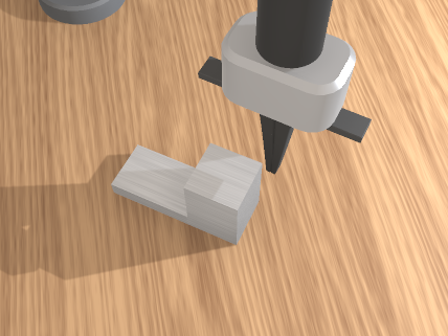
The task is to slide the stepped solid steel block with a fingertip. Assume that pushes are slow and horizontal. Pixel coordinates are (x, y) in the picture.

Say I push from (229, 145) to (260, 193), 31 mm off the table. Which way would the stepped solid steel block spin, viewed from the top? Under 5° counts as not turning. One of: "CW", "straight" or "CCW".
CW
